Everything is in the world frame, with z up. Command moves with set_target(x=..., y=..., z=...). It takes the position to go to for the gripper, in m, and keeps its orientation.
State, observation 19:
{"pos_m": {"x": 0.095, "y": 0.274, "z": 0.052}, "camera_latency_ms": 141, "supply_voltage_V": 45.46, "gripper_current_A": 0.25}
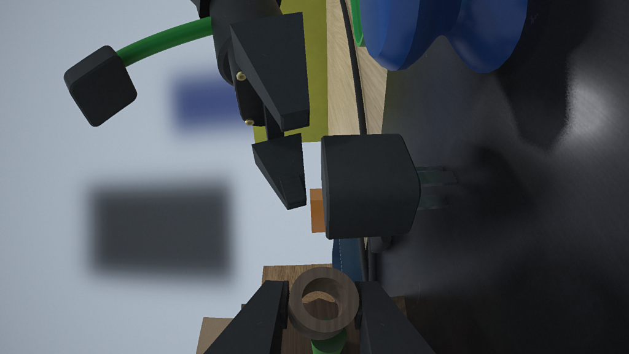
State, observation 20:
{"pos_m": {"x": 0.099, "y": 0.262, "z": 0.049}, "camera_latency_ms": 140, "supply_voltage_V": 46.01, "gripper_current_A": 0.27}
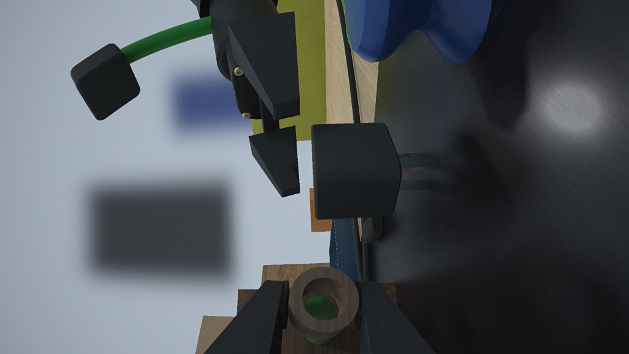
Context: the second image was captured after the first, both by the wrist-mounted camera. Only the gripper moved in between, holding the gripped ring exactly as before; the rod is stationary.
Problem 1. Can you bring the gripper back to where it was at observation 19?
set_target(x=0.095, y=0.274, z=0.052)
